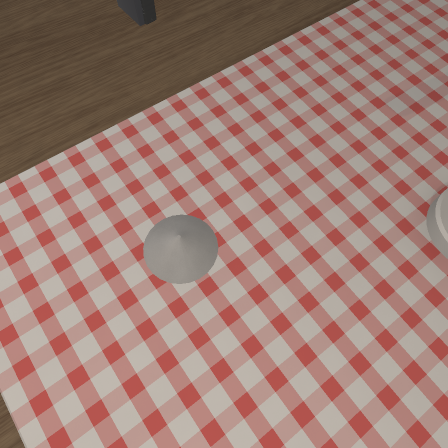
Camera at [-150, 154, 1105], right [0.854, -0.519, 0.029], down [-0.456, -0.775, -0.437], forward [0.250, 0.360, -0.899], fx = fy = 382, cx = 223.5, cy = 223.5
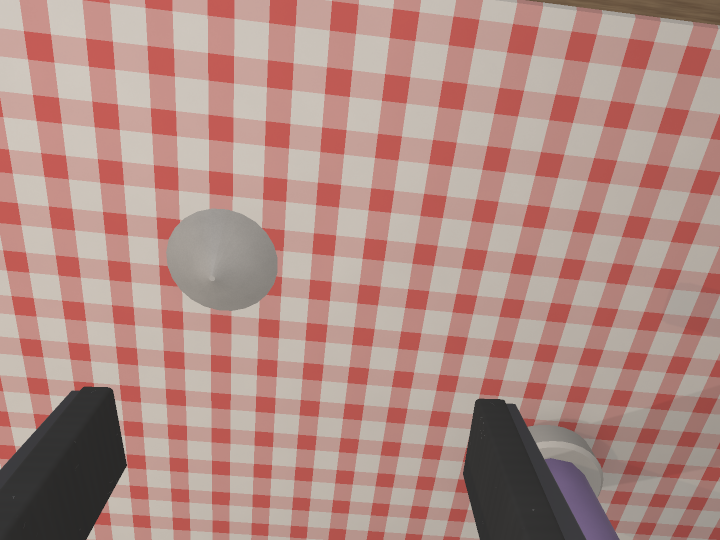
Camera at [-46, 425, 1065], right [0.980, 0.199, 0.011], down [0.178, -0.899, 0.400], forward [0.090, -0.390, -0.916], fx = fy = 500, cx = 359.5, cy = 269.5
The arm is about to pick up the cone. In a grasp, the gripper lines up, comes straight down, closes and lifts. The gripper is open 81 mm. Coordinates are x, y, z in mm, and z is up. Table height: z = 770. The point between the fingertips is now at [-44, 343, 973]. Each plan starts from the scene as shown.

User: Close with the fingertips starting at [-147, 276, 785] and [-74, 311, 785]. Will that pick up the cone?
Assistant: No

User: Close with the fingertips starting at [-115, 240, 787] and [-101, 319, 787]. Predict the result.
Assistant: It slips out of the fingers as they lift.
